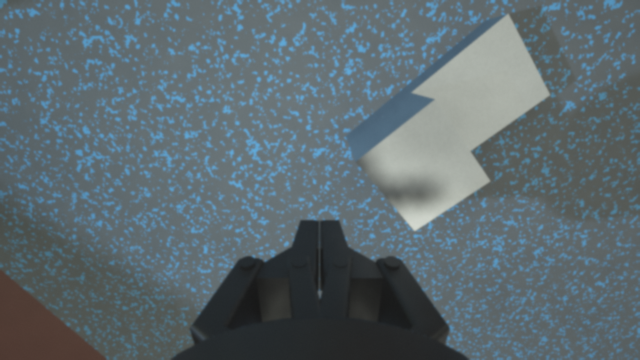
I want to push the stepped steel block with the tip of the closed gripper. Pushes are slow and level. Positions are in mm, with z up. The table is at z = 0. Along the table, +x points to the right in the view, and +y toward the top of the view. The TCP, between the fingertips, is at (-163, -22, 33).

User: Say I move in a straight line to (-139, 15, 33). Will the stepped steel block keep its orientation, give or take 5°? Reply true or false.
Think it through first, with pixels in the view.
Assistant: The push goes from (319, 240) to (391, 150).
In the view, it goes mostly up.
The center of mass is at (428, 134). Projected to the push's height, it's at (448, 146).
The push's line passes left of the center of mass.
Pushing up, left of the center of mass, turns it clockwise.
Answer: false

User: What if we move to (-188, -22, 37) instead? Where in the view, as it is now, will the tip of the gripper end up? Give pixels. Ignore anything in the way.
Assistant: (255, 246)

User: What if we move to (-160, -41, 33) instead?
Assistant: (327, 276)

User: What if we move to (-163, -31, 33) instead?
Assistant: (319, 259)
